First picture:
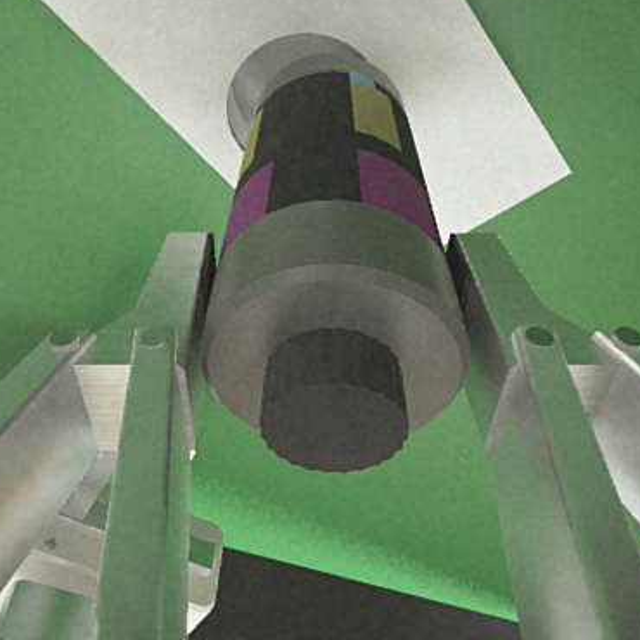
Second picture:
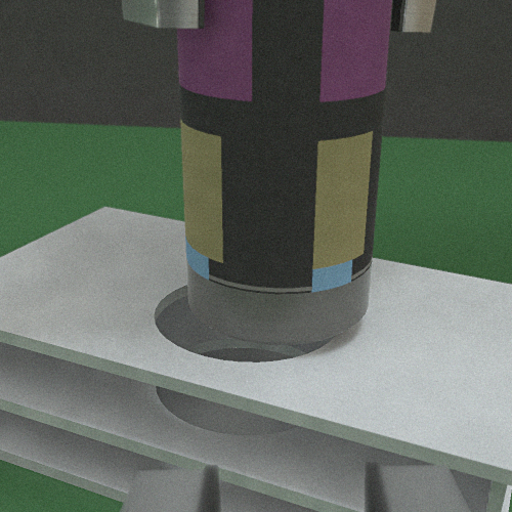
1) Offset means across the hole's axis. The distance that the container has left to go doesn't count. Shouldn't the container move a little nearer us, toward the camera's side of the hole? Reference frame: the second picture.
Yes
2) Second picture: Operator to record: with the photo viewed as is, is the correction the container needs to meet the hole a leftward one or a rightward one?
Leftward
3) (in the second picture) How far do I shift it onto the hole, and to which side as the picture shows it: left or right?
8.7 mm to the left
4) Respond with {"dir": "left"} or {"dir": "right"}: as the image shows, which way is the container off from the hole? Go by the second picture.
{"dir": "right"}
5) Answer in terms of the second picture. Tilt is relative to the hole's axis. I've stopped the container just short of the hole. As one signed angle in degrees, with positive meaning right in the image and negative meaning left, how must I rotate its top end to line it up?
2°
